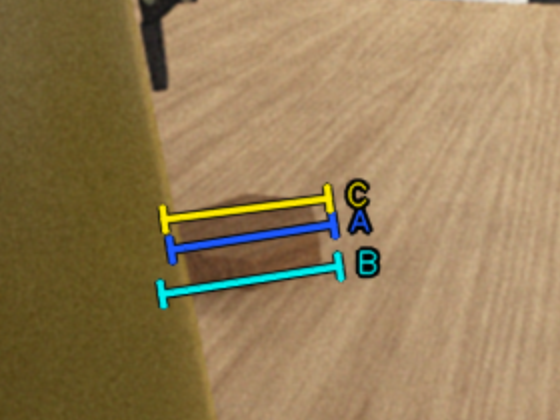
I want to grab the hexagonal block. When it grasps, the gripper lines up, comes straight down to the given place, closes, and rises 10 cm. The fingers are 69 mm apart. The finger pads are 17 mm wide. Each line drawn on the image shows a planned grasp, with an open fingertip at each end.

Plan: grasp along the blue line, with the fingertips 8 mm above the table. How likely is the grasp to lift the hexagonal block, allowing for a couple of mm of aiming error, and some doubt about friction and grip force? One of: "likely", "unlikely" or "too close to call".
likely
